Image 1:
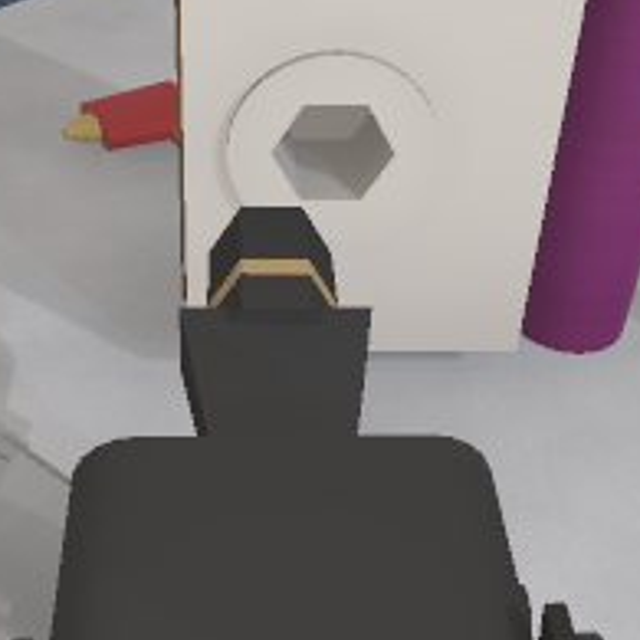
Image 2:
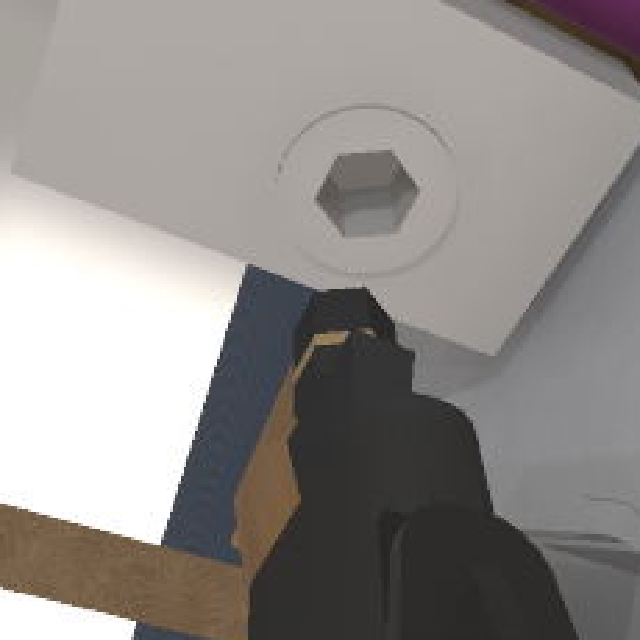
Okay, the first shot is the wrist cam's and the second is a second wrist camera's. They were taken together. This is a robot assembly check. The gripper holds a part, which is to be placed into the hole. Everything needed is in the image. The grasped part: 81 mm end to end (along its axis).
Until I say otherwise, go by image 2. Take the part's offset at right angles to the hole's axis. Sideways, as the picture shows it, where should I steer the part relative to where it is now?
Further right

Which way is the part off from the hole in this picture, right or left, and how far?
Left, 6.0 mm

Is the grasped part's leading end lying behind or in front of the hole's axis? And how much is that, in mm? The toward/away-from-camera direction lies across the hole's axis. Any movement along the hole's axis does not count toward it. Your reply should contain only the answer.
Behind, 8.6 mm

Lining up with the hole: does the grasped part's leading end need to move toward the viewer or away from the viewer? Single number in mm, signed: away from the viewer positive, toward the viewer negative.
-8.6
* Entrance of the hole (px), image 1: (333, 153)
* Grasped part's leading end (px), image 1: (269, 249)
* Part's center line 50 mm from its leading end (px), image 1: (286, 536)
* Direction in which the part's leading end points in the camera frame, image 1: [-0.07, -0.62, 0.78]
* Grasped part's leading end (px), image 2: (343, 324)
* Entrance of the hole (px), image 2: (367, 195)
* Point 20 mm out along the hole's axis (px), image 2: (374, 253)
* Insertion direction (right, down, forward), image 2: [-0.07, -0.62, 0.78]
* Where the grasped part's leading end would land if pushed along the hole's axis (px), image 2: (338, 240)
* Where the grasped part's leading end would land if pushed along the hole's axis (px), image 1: (264, 148)

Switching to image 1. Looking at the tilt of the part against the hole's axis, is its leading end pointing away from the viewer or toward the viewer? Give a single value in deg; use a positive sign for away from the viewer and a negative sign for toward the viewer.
0.0
